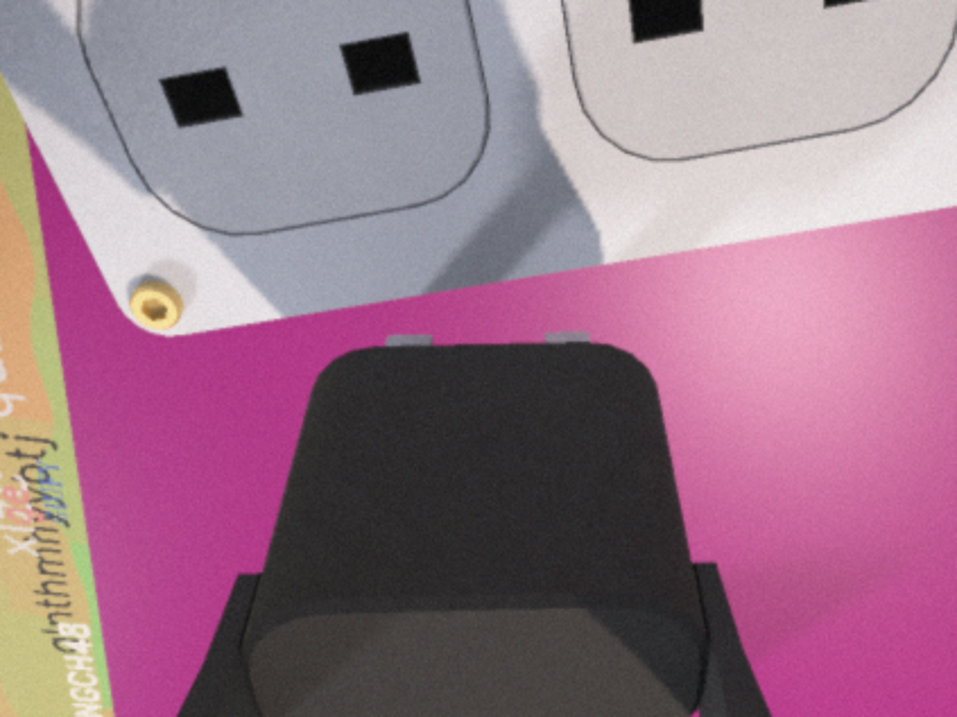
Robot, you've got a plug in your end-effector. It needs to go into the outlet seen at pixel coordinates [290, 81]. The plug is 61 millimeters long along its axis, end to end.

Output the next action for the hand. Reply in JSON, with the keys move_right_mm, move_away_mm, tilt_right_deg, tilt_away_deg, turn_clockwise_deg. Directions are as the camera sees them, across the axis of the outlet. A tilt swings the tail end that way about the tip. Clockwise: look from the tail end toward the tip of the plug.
{"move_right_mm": -31.1, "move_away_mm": -29.5, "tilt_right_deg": 0, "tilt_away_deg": 0, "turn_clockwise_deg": -9}
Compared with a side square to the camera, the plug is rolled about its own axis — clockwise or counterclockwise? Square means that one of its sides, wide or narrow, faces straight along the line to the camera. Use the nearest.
Counterclockwise
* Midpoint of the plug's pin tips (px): (489, 343)
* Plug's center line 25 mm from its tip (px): (485, 453)
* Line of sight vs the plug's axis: 32 degrees
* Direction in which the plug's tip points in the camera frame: [-0.03, -0.63, 0.77]
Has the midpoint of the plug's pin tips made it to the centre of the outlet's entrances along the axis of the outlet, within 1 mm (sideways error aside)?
Yes
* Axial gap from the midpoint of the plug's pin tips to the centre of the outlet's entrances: 0.1 mm
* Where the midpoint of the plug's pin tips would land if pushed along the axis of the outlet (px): (489, 343)
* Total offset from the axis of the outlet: 42.9 mm
